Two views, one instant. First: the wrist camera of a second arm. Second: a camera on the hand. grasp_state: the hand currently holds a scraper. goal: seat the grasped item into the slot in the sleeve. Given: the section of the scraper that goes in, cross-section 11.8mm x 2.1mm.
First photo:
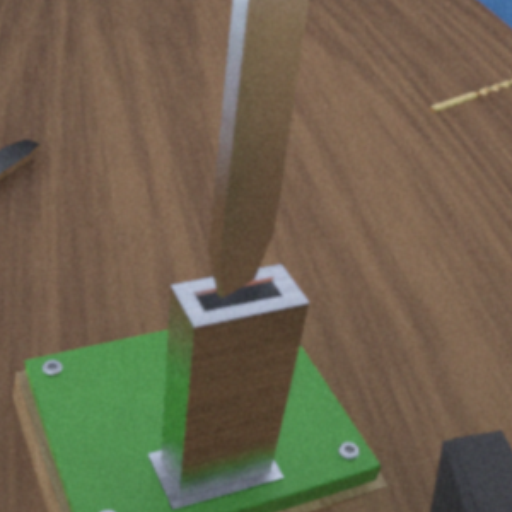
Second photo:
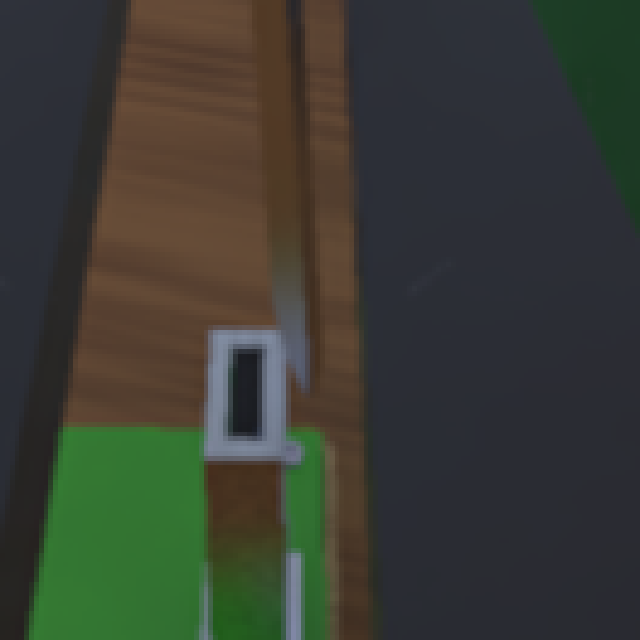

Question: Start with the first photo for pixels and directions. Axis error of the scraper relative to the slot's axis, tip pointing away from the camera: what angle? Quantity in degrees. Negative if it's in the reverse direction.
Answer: -3
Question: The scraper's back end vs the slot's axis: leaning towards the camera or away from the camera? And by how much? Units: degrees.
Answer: away, 3 degrees
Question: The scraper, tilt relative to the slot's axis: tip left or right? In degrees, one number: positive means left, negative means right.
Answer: 0
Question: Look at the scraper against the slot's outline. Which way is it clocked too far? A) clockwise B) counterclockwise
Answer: B
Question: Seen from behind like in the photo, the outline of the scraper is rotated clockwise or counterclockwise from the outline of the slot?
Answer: counterclockwise
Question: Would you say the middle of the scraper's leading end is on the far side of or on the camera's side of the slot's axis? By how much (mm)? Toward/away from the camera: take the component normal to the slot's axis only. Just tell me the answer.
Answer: camera's side, 9 mm
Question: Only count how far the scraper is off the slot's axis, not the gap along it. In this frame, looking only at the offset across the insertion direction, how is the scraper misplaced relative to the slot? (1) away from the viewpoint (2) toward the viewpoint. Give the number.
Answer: 2
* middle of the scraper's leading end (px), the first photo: [236, 286]
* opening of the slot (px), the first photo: [240, 293]
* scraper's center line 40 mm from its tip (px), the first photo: [269, 21]
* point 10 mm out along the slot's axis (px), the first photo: [247, 244]
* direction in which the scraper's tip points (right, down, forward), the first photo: [-0.08, 0.75, 0.66]
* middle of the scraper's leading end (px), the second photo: [300, 375]
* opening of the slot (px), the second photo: [246, 391]
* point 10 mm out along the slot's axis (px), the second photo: [244, 334]
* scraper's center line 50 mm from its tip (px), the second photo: [279, 53]
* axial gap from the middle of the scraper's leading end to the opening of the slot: 8 mm
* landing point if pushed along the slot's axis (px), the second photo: [300, 424]
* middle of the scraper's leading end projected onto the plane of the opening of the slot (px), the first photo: [230, 329]
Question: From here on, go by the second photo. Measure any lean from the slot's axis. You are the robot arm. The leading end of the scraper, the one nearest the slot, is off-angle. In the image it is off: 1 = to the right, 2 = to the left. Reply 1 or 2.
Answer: 1
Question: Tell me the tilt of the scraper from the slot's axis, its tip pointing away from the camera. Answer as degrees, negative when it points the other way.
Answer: -1
